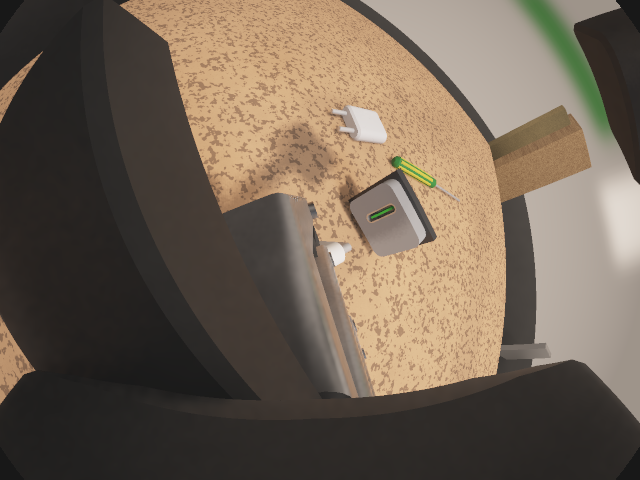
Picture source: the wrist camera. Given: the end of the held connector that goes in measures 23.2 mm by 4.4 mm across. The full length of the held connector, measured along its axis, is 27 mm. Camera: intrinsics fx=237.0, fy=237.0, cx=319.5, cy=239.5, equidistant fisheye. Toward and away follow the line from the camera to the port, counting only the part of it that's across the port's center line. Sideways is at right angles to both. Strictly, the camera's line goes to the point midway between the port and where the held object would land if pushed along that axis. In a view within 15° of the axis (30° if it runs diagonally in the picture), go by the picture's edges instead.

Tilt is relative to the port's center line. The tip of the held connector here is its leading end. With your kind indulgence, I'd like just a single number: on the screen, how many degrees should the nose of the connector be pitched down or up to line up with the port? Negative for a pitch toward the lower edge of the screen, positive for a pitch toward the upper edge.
+6°

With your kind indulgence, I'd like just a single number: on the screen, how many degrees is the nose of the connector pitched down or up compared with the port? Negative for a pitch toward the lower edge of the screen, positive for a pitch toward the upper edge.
-6°

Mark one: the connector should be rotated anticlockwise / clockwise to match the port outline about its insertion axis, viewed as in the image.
anticlockwise

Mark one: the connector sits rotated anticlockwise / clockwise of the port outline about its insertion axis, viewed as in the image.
clockwise

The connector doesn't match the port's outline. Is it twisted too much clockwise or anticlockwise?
clockwise

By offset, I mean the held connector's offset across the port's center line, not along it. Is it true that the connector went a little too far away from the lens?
Yes

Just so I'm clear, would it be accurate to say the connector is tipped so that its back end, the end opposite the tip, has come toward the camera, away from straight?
Yes
